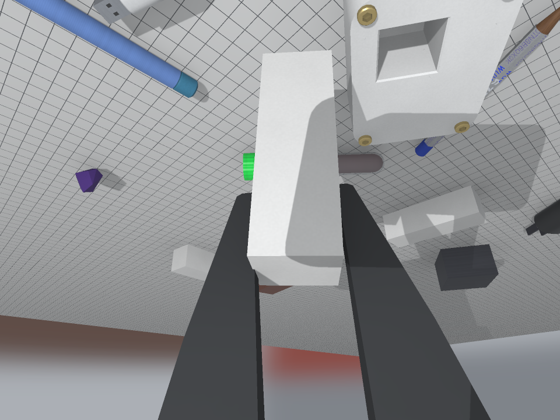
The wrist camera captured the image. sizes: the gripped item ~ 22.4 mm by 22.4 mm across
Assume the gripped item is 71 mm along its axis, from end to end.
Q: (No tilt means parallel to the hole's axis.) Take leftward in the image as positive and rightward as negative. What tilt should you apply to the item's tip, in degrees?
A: 2.6°
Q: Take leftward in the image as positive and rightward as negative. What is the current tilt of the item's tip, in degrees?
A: -2.6°
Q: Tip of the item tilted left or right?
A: Right
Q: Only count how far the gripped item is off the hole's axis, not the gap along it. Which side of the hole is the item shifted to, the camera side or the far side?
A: The camera side, 14 mm.
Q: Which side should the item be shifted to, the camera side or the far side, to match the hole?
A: The far side, 14 mm.
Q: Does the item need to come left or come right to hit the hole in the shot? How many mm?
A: Right, 40 mm
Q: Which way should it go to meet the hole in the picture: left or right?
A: Right
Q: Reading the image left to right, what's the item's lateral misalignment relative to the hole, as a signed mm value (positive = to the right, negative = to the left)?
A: -40 mm
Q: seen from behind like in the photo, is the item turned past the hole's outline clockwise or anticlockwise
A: clockwise
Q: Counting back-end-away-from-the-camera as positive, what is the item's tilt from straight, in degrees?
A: -1.5 degrees
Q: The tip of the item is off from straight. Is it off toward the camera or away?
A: away
